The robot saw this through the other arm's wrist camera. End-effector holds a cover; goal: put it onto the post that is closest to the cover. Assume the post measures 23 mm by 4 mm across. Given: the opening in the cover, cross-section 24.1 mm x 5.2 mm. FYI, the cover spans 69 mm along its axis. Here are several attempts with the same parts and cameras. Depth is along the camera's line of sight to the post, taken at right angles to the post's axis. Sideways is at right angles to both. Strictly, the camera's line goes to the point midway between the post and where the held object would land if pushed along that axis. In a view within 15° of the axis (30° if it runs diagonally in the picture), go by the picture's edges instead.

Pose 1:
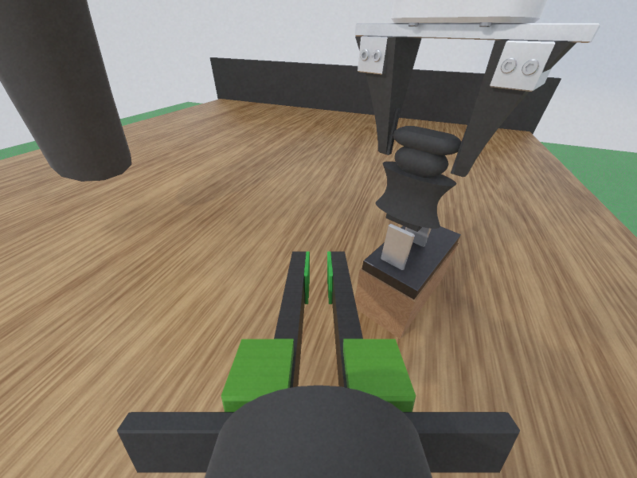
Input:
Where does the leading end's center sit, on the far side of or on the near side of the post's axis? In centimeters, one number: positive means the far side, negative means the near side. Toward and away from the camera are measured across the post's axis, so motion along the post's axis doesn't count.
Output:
0.00
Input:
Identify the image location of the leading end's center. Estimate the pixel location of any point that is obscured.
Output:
(403, 222)
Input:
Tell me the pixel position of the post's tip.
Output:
(401, 229)
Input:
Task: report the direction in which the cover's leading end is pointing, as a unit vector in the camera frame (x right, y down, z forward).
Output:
[-0.02, 0.79, 0.62]

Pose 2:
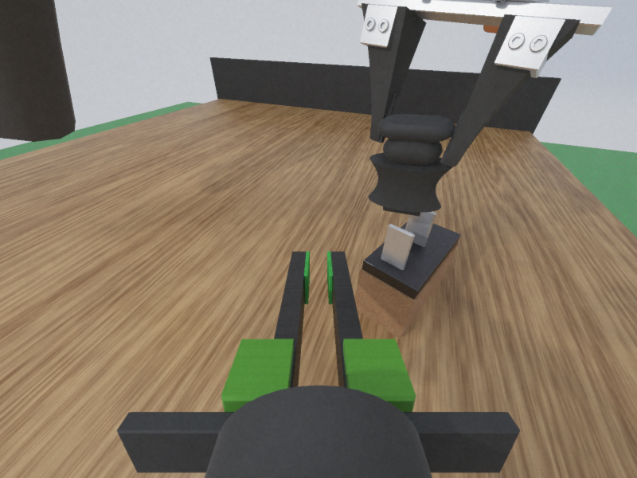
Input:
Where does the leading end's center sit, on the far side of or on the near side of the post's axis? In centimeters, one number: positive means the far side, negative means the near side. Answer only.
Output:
0.14
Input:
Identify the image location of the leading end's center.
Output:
(401, 210)
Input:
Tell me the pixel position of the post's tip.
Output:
(401, 229)
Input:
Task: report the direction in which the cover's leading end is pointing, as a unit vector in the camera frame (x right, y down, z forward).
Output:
[0.11, 0.68, 0.72]

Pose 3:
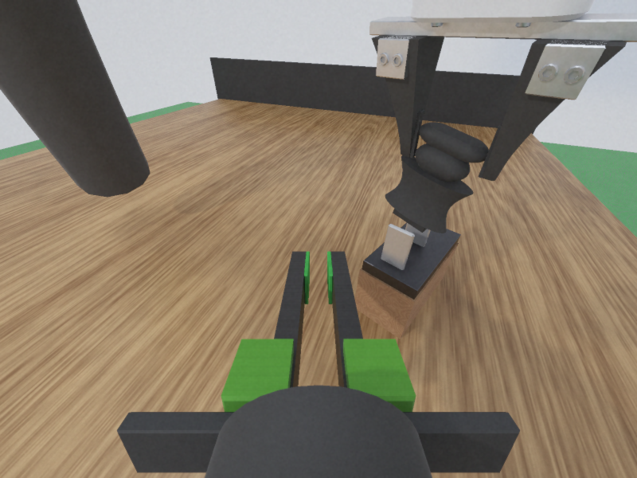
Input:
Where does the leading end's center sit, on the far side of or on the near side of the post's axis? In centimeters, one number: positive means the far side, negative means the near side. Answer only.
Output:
-0.04
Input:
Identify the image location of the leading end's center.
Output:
(409, 220)
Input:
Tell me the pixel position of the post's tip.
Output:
(401, 229)
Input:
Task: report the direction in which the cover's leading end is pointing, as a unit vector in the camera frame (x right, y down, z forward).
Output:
[-0.16, 0.69, 0.70]

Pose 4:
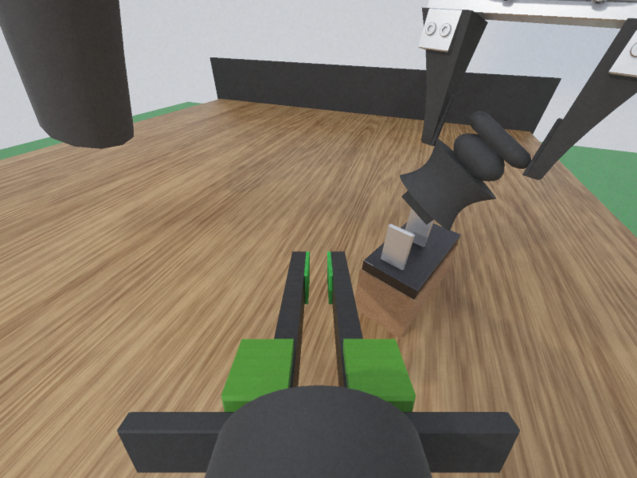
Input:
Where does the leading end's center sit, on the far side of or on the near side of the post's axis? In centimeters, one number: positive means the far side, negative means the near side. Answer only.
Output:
-0.25
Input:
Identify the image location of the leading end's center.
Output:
(415, 209)
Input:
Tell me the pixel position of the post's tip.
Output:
(401, 229)
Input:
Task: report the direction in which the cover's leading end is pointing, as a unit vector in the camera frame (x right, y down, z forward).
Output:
[-0.52, 0.56, 0.65]

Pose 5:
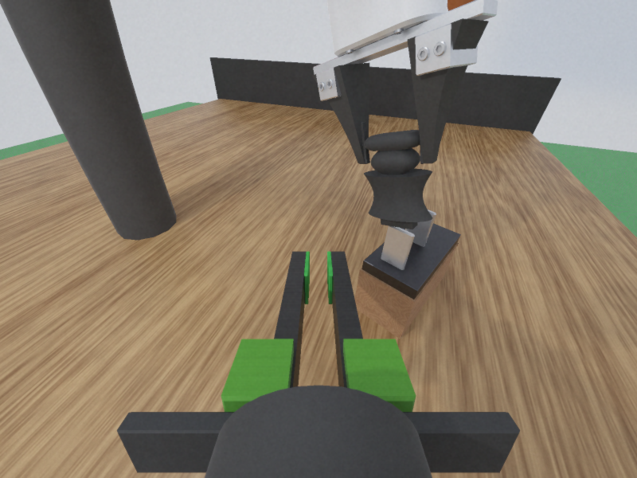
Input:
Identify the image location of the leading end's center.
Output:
(398, 224)
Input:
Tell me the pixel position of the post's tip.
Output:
(401, 229)
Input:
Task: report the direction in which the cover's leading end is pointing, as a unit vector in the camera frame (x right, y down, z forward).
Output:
[0.19, 0.88, 0.43]

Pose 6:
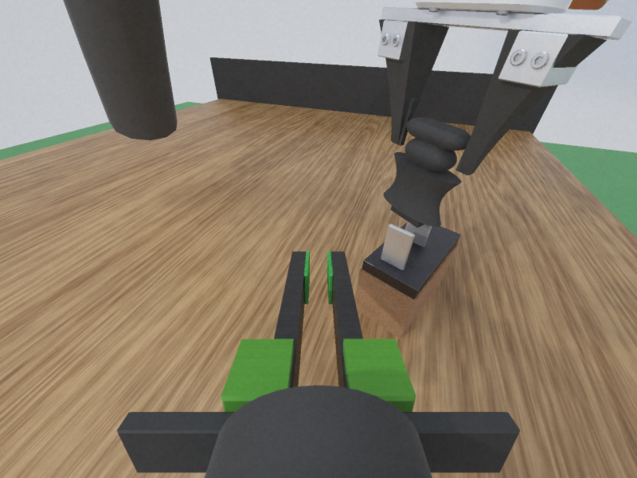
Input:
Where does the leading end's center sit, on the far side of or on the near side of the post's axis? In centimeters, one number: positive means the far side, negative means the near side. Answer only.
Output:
0.15
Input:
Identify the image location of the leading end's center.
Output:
(406, 217)
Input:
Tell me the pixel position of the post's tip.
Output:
(401, 229)
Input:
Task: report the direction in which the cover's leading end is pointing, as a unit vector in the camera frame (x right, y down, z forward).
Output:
[-0.08, 0.76, 0.64]
